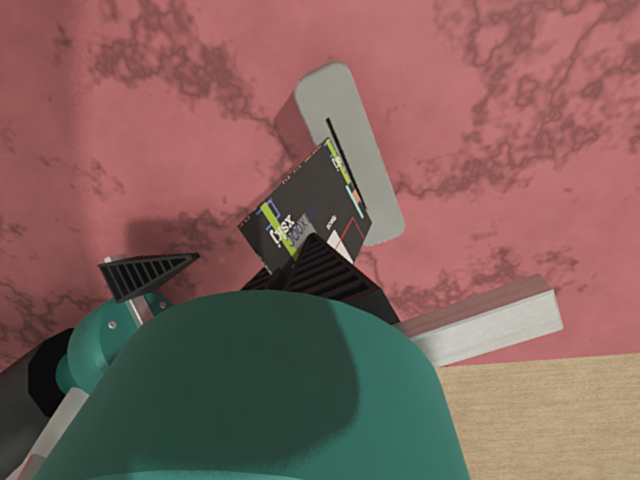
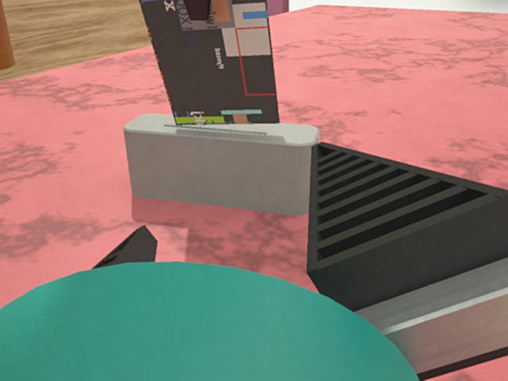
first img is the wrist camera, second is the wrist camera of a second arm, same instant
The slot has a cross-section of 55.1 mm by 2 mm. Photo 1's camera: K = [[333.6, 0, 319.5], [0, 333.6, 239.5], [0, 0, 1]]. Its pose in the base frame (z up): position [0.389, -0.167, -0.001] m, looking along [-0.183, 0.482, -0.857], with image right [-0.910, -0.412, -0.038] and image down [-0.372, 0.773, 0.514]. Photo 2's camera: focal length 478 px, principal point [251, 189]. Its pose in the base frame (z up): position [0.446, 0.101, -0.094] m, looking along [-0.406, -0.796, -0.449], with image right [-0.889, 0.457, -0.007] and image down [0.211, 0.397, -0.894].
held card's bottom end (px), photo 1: [351, 182]
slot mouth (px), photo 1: [347, 167]
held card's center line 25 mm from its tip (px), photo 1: [336, 204]
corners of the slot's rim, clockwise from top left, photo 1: [325, 120], [329, 118], [366, 208], [363, 210]
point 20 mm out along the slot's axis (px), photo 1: [348, 180]
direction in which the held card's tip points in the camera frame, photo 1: [0.35, -0.56, 0.75]
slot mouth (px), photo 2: [214, 129]
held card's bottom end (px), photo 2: [227, 124]
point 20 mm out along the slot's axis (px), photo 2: [212, 90]
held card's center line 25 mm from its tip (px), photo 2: [218, 81]
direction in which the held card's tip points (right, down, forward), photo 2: [0.13, 0.70, 0.70]
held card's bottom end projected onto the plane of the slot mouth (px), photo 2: [227, 130]
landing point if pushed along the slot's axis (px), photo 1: [350, 179]

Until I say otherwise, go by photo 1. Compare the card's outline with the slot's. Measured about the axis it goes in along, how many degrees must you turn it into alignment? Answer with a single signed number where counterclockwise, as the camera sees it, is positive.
-5 degrees

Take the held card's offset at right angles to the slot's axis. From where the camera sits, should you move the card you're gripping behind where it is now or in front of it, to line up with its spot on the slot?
In front

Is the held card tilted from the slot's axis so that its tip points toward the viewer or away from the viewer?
toward

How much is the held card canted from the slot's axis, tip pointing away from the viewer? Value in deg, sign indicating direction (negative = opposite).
-3

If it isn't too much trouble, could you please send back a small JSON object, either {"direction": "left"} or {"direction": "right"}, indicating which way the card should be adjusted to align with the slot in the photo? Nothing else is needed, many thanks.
{"direction": "left"}

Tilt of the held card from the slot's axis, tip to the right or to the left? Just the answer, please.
right
